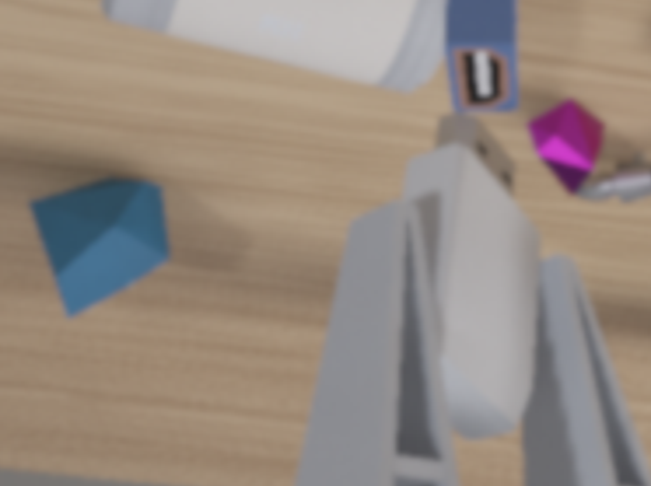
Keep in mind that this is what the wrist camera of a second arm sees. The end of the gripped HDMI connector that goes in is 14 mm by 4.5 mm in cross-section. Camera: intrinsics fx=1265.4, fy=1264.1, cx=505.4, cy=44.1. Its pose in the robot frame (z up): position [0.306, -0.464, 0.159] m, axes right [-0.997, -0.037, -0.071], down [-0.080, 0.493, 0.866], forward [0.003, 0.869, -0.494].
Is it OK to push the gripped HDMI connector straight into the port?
Not yet. Swing the gripped HDMI connector's rear end 4 deg to the right and 16 deg further from the camera, pivoting on its tip. Twist it 29 deg clockwise, as seen from its rear end. Then guide it straight in.
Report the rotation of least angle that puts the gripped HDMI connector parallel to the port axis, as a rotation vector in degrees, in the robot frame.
[-16, -5, -1]
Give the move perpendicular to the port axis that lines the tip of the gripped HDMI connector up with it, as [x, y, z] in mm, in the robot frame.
[0.0, 0.0, 0.0]
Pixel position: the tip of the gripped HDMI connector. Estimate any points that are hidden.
[482, 144]
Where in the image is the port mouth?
[482, 79]
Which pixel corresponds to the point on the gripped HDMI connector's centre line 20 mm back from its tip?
[468, 270]
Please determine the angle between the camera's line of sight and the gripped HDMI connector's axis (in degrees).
48 deg
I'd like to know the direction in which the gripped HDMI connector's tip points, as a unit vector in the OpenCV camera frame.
[0.07, -0.68, 0.73]
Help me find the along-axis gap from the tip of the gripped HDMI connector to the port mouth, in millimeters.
10 mm
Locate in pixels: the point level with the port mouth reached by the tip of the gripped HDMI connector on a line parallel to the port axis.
[483, 79]
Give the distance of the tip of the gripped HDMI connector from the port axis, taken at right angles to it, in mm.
0 mm
